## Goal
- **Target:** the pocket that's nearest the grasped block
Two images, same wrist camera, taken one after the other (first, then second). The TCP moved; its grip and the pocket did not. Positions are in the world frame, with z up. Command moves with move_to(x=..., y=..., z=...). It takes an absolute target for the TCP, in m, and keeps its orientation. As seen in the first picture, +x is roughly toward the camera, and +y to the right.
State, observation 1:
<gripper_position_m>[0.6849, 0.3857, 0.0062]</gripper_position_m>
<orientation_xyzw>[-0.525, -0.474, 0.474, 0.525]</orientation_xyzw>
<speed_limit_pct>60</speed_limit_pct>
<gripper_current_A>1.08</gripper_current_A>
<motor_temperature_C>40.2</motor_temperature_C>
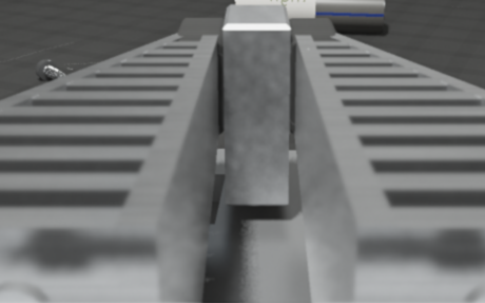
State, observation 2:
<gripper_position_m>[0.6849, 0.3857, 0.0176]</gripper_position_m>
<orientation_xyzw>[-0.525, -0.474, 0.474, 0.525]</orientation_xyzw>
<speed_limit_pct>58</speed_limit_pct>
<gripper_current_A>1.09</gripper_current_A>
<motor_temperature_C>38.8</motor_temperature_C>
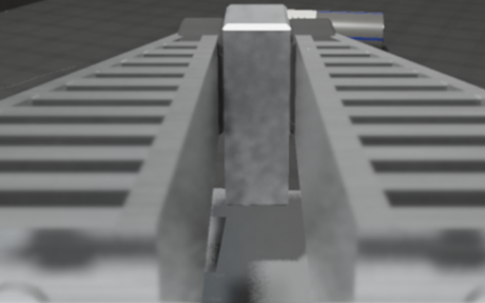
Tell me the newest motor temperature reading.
38.8 C
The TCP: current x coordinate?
0.6849
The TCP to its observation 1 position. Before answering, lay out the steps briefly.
Now at [0.6849, 0.3857, 0.0176]
Move by [0.0000, 0.0000, -0.0114]
x: 0.6849 + 0.0000 = 0.6849
y: 0.3857 + 0.0000 = 0.3857
z: 0.0176 - 0.0114 = 0.0062
=> move_to(x=0.6849, y=0.3857, z=0.0062)
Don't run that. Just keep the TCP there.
move_to(x=0.6849, y=0.3857, z=0.0176)
